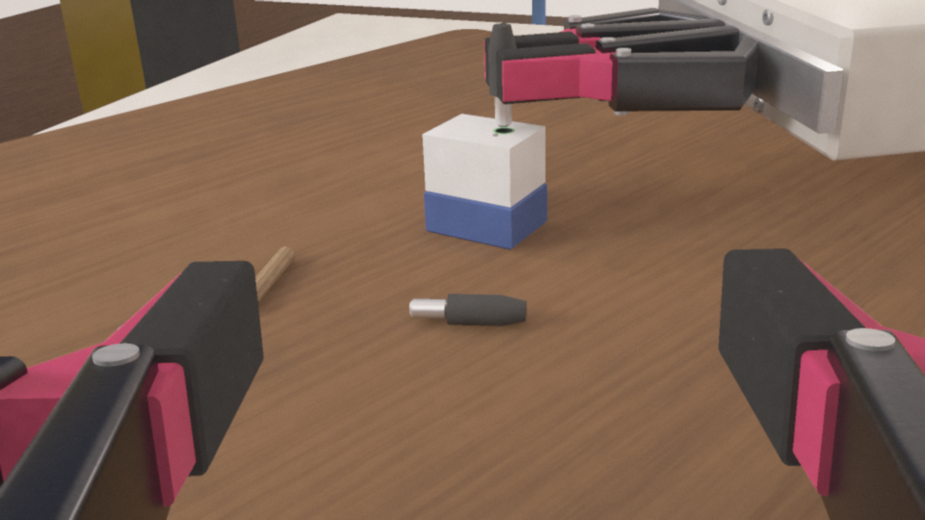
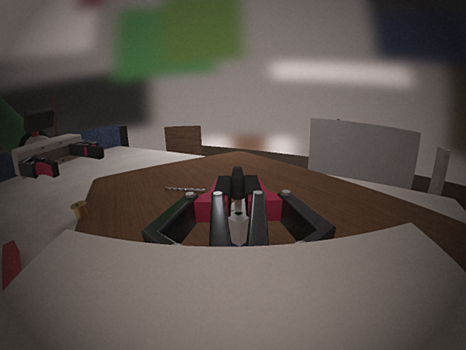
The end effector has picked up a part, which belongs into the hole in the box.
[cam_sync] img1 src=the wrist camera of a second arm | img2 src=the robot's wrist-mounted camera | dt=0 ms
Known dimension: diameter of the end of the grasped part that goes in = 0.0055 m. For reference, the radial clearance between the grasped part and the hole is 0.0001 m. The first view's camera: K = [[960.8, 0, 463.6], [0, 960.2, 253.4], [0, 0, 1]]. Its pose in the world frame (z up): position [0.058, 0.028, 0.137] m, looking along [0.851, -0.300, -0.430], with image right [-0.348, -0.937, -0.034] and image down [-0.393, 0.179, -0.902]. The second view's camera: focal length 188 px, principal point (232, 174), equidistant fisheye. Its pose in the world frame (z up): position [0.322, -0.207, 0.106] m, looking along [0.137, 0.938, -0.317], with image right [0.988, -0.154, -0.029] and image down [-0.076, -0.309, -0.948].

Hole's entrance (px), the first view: (503, 130)
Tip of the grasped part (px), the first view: (503, 125)
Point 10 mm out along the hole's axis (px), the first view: (503, 101)
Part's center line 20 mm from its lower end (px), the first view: (502, 66)
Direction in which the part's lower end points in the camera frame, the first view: [0.03, 0.90, 0.43]
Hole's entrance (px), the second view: (238, 213)
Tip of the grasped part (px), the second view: (238, 210)
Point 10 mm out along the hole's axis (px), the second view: (238, 201)
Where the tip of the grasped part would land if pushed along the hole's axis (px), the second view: (238, 213)
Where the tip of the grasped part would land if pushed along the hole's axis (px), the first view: (503, 130)
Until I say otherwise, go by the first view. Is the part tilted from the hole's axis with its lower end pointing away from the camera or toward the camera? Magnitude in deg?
0°
